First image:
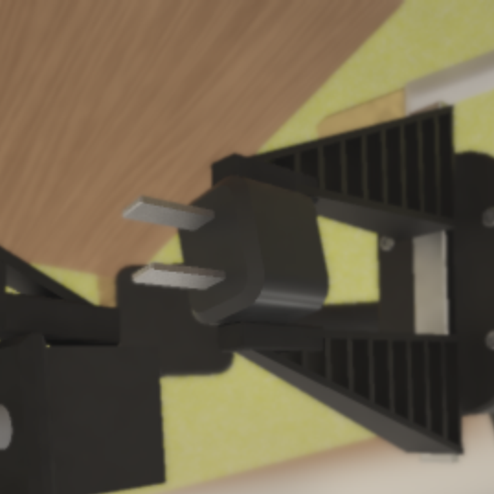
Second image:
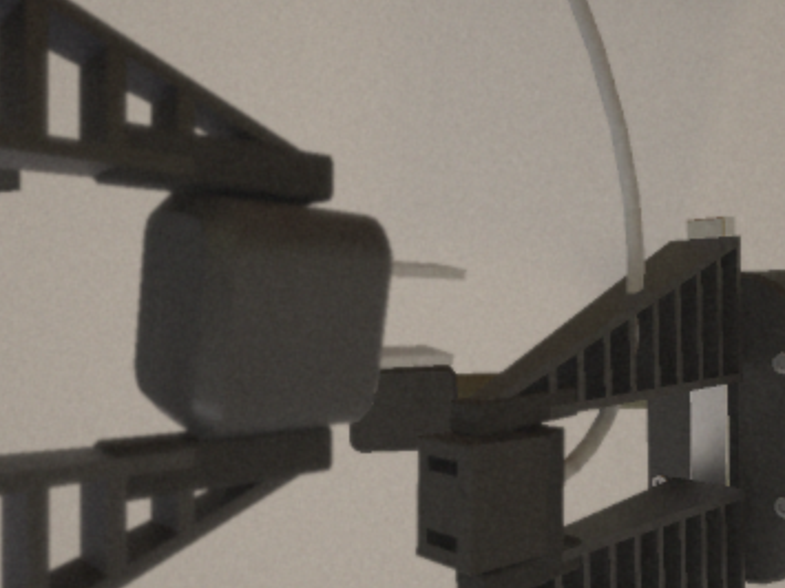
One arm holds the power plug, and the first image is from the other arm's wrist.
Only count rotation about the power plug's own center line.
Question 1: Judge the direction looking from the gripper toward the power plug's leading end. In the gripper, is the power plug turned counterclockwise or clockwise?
clockwise

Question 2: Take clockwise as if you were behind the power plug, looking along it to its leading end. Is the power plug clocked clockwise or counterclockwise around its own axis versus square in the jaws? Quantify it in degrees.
clockwise, 11°
